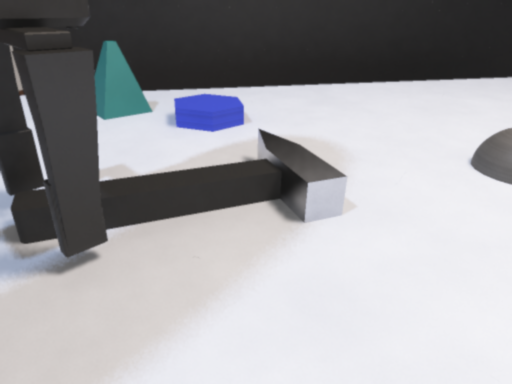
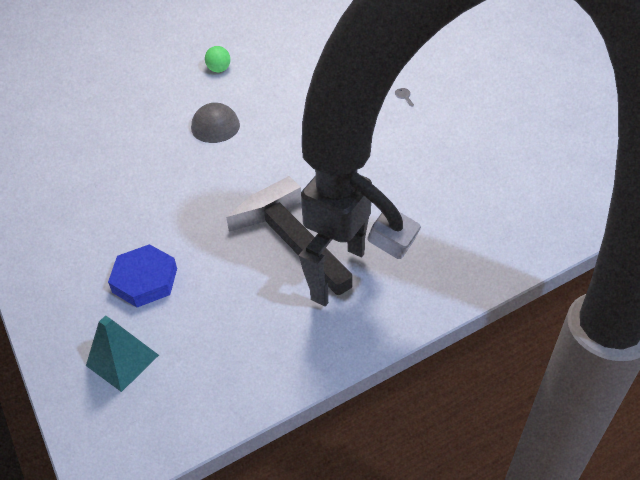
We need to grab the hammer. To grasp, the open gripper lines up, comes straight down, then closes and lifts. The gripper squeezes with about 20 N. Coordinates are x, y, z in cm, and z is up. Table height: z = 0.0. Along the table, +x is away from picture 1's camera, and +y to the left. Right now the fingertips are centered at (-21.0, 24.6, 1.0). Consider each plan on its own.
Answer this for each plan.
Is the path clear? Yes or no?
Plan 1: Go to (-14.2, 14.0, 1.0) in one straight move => No
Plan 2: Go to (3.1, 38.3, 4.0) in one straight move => No
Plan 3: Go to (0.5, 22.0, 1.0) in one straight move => No
